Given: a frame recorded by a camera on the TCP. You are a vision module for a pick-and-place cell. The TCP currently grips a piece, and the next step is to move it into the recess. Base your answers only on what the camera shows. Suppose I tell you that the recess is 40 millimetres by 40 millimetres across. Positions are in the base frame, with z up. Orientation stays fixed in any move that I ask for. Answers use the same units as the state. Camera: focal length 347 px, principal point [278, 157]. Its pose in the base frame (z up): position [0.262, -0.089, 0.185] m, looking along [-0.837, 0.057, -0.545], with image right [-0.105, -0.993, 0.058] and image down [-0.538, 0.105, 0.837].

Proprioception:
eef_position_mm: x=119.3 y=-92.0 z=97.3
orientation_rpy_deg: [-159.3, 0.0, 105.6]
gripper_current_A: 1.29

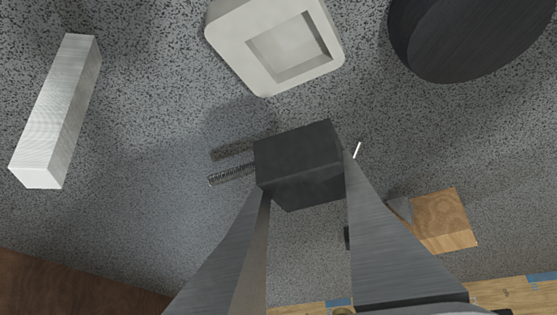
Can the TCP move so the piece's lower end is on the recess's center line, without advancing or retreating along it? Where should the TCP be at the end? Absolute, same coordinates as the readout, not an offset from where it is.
x=120.2 y=-91.7 z=97.3
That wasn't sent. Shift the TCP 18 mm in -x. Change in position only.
x=-18.0 y=0.0 z=0.0
